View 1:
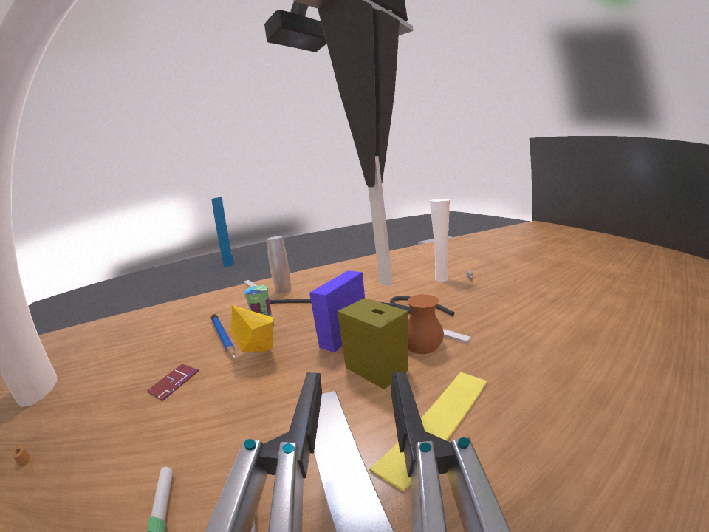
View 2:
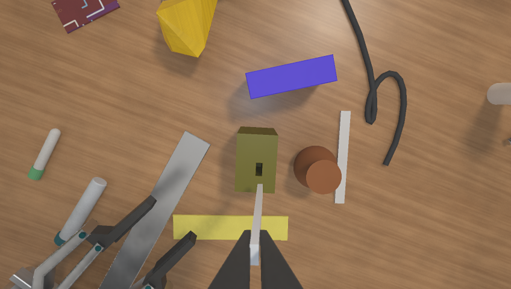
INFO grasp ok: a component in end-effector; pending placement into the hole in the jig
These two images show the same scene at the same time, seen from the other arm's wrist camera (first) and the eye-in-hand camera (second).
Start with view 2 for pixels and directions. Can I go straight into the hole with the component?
Not yet. Swing the component's tail end 3° right, pivoting on its tip. Turn it 3° clockwise, as seen from its tail end. Move the component 8.8 mm up in the image. Then push it straight in.

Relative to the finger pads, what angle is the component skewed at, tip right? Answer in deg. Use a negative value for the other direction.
2
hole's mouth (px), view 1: [378, 311]
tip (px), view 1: [385, 284]
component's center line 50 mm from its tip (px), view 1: [378, 213]
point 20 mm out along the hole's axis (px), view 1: [376, 286]
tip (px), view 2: [260, 190]
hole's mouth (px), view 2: [259, 169]
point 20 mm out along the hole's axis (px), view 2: [259, 176]
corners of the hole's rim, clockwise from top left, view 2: [256, 162], [262, 163], [261, 176], [255, 175]
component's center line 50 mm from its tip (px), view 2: [257, 218]
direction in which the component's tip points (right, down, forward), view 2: [0.04, -0.15, 0.99]
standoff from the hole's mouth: 23.3 mm
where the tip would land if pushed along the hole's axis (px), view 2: [259, 180]
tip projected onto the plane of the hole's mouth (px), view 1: [387, 314]
